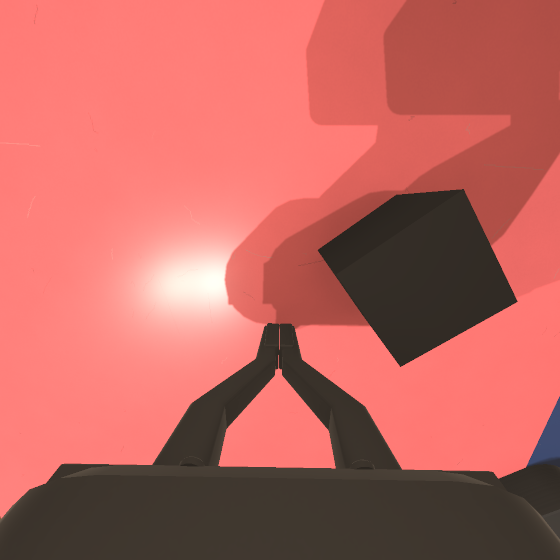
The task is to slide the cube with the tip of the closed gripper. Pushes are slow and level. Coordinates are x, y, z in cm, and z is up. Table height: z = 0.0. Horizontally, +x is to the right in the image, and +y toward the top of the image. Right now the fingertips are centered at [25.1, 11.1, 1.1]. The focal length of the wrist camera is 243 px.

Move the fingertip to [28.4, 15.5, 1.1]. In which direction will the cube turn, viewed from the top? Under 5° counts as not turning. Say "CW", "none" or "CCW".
CW

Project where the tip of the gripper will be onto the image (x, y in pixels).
[350, 250]

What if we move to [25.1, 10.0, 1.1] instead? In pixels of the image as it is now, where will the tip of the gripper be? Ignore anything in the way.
[279, 352]
